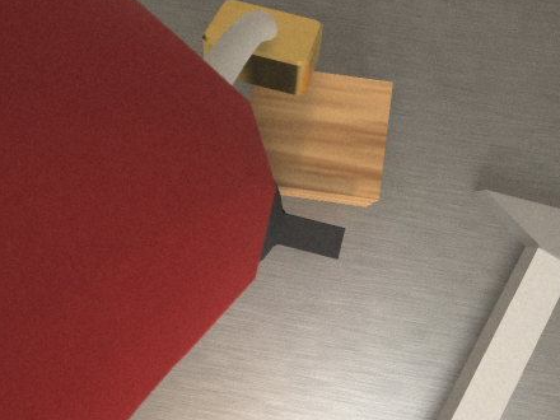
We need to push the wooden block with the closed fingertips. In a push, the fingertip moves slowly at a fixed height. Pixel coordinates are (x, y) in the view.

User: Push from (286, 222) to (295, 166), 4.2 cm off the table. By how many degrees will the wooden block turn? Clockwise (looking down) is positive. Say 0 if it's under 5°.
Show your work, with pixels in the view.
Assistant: In the view, it goes mostly up.
The center of mass is at (317, 143).
The push's line passes left of the center of mass.
Pushing up, left of the center of mass, turns it clockwise.
Answer: 6
